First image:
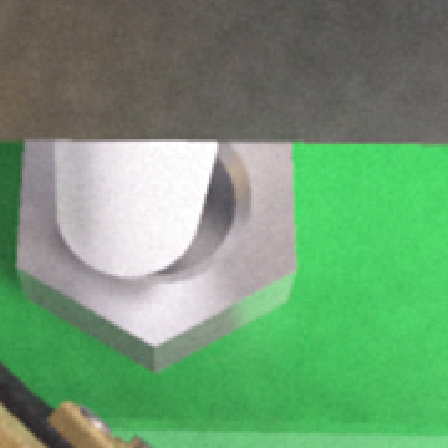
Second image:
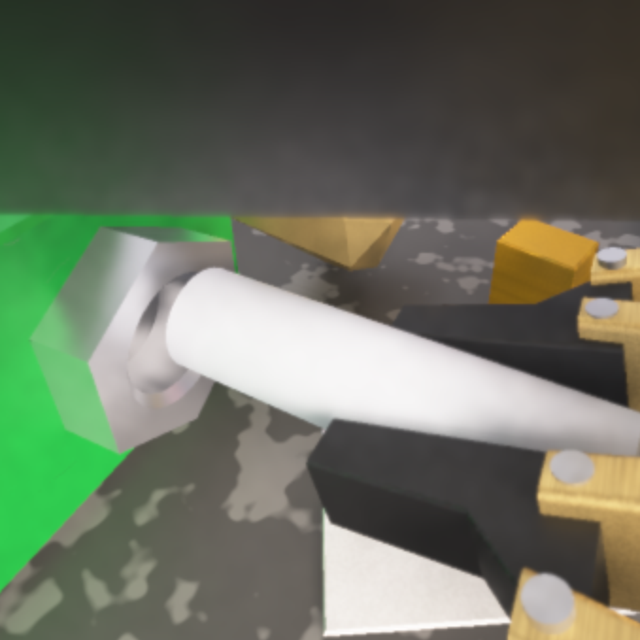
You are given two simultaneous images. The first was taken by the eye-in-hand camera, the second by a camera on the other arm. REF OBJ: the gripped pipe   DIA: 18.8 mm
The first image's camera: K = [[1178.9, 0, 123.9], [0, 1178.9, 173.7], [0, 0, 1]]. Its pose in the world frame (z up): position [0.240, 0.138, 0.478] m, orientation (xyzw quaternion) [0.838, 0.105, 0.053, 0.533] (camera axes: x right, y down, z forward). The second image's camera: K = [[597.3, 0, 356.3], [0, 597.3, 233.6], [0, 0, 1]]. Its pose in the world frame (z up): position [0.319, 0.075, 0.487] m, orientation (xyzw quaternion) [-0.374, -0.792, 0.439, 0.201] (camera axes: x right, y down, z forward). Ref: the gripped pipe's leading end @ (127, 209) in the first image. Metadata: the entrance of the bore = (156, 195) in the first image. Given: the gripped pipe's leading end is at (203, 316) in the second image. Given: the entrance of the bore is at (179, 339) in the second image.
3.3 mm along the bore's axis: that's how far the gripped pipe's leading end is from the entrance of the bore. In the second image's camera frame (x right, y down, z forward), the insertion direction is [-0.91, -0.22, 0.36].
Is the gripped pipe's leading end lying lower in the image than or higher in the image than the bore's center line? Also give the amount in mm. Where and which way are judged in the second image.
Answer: 5 mm higher
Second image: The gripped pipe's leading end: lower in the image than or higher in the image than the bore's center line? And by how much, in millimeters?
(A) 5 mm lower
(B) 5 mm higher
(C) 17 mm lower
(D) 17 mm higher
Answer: B
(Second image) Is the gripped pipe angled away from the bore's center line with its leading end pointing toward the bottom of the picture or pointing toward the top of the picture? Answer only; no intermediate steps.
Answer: up
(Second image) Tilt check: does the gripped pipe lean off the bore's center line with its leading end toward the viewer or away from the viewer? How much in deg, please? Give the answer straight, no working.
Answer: 2° away
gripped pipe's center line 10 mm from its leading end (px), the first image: (131, 177)
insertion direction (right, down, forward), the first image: [0.02, 0.43, 0.90]
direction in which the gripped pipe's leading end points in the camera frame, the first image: [-0.04, 0.42, 0.91]
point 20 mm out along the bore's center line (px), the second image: (271, 372)
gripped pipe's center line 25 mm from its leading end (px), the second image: (319, 362)
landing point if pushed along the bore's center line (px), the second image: (189, 311)
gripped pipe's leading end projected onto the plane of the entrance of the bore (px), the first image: (128, 219)
